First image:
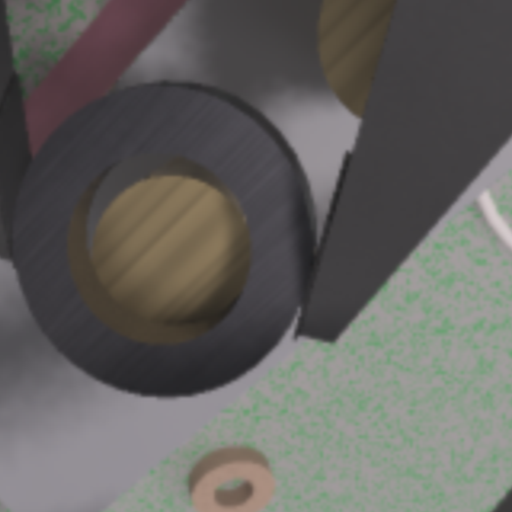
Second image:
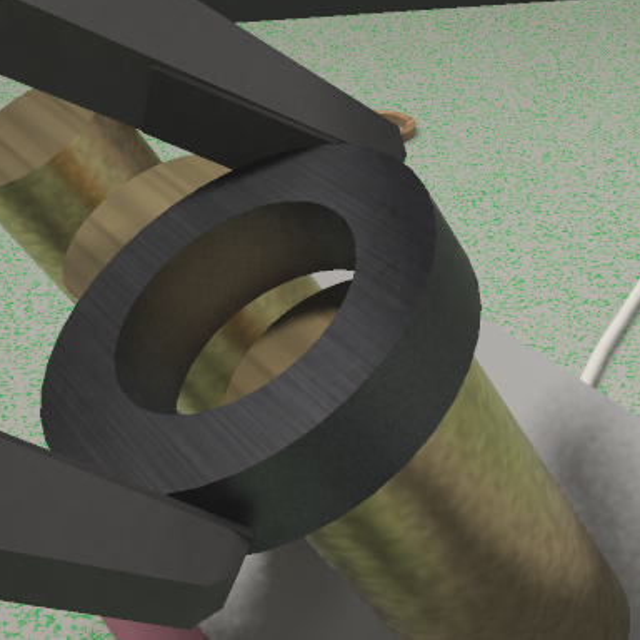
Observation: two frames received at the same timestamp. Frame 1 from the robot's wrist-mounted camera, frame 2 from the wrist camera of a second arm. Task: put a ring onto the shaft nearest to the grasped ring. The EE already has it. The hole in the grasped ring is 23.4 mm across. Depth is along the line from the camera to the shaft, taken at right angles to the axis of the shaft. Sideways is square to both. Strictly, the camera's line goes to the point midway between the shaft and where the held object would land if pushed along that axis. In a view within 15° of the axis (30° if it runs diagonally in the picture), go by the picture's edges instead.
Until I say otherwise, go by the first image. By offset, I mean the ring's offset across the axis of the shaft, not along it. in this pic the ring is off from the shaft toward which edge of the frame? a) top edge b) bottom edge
a
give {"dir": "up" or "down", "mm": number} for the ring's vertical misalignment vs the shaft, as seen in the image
{"dir": "up", "mm": 3.8}
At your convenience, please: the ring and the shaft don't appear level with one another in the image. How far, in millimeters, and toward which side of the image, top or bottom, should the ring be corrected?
Toward the bottom, 3.8 mm
